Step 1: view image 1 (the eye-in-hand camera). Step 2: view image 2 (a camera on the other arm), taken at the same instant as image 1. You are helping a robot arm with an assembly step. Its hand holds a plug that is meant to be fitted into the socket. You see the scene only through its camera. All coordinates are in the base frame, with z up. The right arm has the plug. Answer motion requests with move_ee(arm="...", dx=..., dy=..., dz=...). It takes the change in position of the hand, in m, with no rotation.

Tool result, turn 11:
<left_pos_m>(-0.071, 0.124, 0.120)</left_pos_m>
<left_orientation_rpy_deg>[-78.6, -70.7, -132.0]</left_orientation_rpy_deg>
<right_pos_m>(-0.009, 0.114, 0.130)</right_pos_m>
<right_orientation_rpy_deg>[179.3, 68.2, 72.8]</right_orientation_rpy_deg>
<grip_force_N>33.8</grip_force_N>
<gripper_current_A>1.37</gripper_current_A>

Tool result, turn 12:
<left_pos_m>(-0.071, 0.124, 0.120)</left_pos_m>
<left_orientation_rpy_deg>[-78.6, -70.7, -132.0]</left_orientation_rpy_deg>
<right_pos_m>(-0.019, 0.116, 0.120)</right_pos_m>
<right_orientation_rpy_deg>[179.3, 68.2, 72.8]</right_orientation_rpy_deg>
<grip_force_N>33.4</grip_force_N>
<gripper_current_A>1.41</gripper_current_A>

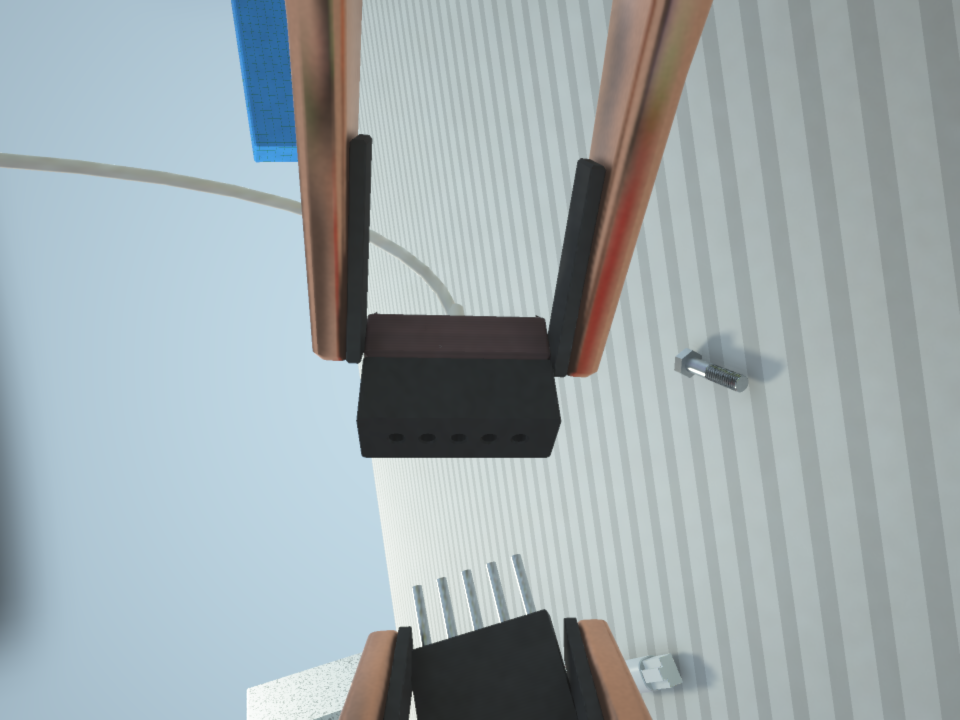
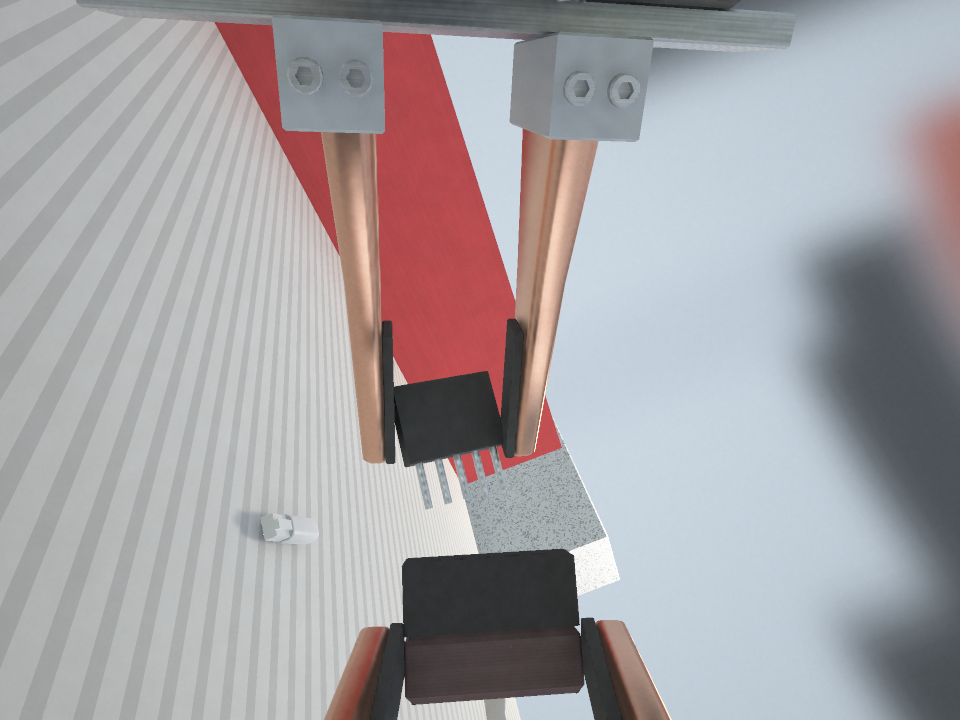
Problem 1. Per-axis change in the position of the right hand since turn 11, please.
(-0.010, 0.002, -0.010)
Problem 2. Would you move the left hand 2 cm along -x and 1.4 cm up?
move_ee(arm="left", dx=-0.020, dy=0.000, dz=0.014)
